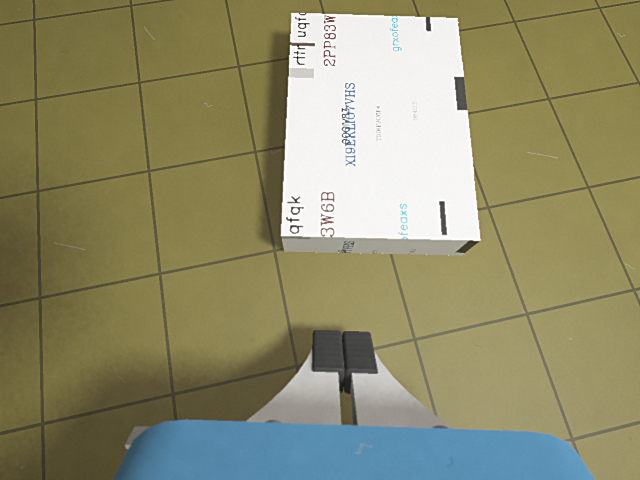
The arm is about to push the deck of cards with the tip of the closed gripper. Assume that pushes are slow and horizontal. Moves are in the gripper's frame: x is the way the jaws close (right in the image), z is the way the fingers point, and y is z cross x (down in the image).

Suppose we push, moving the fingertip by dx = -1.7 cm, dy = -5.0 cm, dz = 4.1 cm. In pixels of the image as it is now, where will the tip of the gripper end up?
(300, 164)

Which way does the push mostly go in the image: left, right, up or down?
up

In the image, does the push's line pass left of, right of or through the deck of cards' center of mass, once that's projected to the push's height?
Left of it

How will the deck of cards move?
It slides, and turns clockwise by about 20° (seen from above).

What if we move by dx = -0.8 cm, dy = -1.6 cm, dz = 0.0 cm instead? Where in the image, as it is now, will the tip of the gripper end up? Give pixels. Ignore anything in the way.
(318, 297)

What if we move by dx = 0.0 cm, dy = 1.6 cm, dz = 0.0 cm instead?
(338, 381)

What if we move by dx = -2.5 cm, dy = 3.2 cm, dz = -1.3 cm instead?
(262, 445)

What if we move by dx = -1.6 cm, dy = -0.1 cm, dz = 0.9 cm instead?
(295, 323)
